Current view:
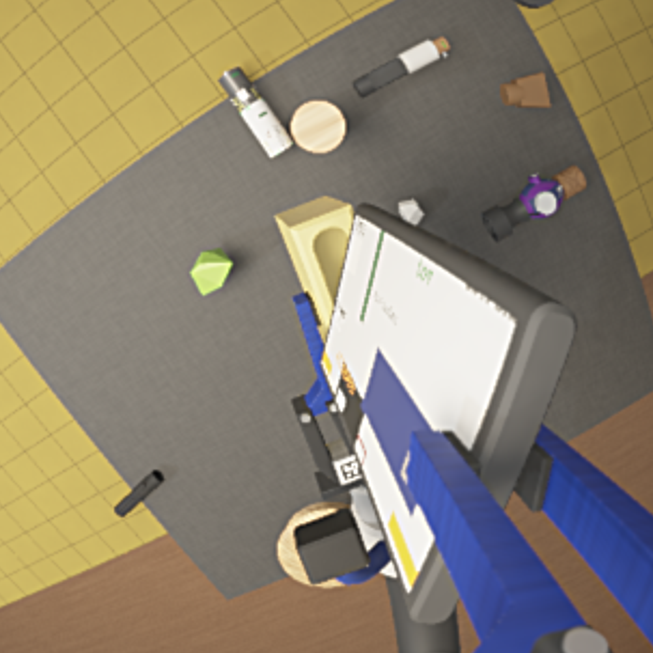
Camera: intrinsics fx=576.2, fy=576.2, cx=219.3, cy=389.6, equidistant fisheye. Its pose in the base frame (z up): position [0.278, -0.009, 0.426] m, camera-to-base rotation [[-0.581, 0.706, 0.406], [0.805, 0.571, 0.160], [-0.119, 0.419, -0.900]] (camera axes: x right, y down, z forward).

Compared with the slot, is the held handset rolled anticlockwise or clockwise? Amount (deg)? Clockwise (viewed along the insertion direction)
32° clockwise
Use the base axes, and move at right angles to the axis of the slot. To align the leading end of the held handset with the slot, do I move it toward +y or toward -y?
+y
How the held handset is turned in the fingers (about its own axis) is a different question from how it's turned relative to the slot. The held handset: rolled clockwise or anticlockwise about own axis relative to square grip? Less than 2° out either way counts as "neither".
clockwise
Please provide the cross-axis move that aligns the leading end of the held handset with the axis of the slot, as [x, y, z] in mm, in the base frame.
[5.6, 13.3, -0.6]
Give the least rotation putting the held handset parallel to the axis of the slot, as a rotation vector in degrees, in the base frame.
[0, -2, 0]
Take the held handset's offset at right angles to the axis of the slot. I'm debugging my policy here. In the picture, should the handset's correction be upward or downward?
Downward
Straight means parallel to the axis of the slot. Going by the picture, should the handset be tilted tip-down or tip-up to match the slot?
tip-down
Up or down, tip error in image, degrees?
Up 2°
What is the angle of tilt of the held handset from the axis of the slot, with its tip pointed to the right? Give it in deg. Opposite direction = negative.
2
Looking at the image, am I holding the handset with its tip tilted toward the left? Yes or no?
No
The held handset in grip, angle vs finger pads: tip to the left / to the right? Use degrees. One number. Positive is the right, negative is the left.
1
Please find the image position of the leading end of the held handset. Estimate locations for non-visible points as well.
[348, 290]
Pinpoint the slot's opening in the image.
[356, 311]
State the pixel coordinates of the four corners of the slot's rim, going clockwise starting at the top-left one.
[309, 236], [344, 222], [396, 380], [365, 393]
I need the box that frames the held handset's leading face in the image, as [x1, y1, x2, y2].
[323, 207, 374, 367]
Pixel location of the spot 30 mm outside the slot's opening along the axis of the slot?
[376, 334]
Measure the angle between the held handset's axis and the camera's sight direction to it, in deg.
19
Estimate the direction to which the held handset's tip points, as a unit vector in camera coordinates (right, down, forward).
[0.01, -0.42, 0.91]
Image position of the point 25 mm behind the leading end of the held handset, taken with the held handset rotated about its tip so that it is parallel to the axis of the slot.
[366, 307]
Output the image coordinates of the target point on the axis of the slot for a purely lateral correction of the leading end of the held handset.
[365, 322]
